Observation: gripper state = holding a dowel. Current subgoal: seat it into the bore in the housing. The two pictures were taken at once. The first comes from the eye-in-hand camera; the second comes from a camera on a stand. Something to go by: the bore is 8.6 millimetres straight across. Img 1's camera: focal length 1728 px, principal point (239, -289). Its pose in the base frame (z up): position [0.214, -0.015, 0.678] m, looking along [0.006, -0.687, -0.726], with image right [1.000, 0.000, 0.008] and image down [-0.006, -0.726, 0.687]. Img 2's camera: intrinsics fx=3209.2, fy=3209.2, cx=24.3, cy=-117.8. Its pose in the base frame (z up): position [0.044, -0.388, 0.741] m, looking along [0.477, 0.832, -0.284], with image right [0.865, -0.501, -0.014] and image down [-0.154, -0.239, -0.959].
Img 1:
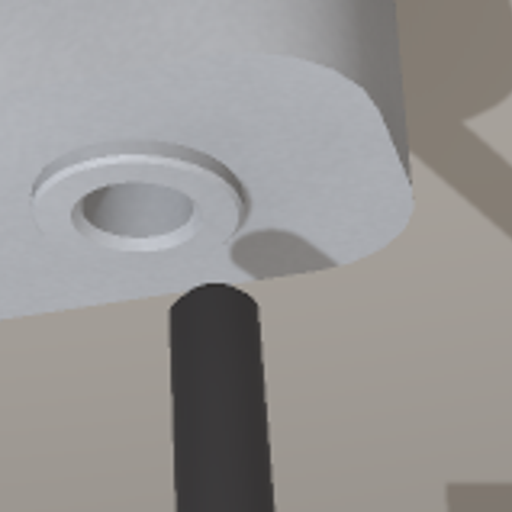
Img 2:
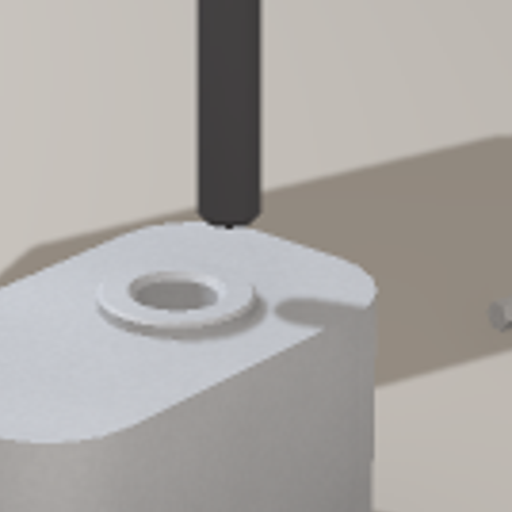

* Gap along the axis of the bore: 6 mm
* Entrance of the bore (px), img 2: (177, 290)
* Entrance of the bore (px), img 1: (137, 218)
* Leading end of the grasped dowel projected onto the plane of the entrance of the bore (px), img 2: (228, 280)
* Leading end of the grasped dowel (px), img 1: (213, 301)
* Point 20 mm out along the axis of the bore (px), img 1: (127, 482)
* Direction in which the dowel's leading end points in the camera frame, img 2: [0.01, 0.98, 0.19]
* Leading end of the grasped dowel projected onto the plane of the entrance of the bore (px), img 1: (213, 222)
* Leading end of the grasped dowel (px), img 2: (228, 221)
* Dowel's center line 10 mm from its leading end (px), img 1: (220, 428)
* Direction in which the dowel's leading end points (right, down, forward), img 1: [-0.06, -0.62, 0.78]
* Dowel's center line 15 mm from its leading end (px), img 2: (229, 78)
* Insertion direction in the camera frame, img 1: [-0.01, -0.69, 0.73]
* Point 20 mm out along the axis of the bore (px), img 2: (176, 105)
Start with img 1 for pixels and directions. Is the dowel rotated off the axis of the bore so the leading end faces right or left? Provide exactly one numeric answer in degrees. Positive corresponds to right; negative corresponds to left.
-3
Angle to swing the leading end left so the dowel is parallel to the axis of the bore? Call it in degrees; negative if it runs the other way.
-3
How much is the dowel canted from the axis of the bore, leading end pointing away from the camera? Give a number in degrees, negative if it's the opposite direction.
+5
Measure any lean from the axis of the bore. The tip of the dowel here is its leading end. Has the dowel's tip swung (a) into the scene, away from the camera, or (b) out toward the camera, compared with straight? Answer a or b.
a
